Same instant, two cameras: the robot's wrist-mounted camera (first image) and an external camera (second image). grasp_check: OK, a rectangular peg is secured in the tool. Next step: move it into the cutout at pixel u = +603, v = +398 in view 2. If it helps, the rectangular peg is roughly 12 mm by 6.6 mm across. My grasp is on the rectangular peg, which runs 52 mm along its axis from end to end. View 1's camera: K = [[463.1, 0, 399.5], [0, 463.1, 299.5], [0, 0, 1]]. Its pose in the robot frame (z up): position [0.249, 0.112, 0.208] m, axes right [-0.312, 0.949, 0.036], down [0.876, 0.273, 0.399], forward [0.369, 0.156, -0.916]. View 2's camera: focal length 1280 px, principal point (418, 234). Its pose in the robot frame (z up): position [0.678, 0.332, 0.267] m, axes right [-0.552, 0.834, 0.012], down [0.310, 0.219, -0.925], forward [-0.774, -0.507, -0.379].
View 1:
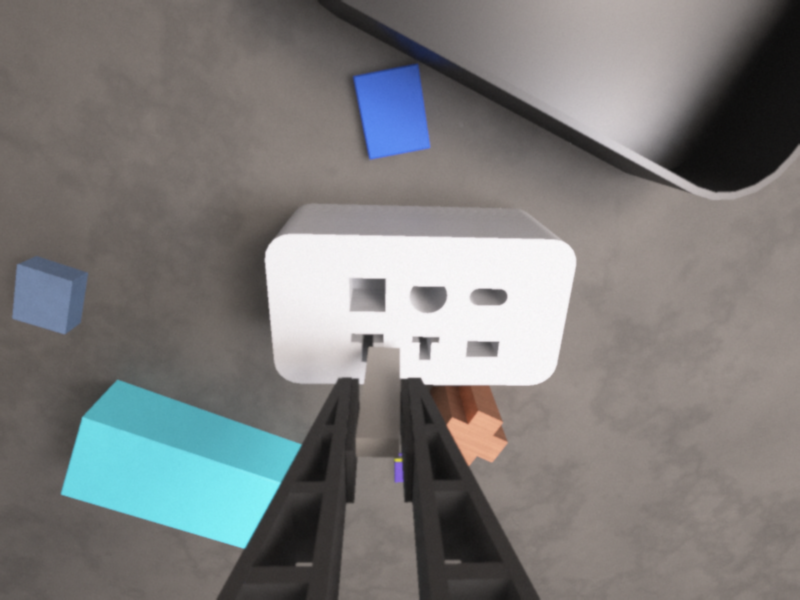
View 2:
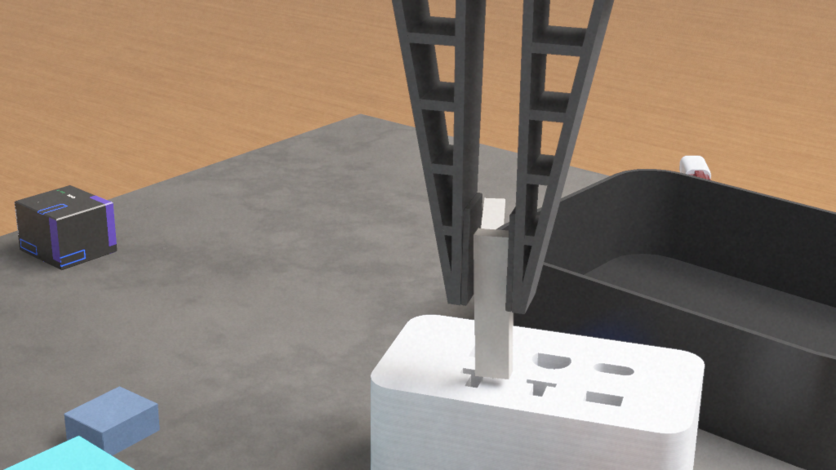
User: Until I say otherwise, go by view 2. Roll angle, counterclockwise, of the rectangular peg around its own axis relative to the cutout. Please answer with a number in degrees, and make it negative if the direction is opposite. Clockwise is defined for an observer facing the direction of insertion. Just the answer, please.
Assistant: 1
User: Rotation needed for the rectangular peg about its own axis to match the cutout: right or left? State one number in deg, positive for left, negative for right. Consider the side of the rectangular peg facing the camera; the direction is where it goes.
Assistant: 1
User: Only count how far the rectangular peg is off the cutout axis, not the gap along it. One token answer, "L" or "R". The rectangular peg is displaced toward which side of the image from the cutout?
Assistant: L
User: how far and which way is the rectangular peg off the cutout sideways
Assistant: 37.8 mm left
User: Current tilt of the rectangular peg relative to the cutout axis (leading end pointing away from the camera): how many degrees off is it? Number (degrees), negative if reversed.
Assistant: -1
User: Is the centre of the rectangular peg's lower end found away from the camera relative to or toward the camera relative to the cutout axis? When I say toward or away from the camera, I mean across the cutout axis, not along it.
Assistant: away
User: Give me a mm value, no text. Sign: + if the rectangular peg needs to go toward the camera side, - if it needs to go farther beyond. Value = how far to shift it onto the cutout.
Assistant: 5.9
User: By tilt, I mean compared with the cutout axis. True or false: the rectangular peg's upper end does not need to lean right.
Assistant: false
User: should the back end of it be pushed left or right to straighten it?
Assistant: right
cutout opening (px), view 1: (482, 349)
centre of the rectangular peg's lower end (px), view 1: (384, 354)
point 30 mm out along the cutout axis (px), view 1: (500, 394)
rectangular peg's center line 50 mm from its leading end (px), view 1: (378, 442)
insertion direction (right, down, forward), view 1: [-0.04, -0.40, 0.92]
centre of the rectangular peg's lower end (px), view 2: (494, 373)
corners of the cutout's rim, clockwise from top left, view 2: (586, 390), (624, 396), (620, 407), (582, 400)
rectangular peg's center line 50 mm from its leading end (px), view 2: (493, 239)
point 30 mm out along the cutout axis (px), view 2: (609, 319)
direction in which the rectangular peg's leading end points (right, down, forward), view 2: [0.03, 0.93, 0.35]
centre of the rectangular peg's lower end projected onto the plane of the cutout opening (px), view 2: (493, 382)
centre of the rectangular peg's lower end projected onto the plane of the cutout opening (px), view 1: (384, 350)
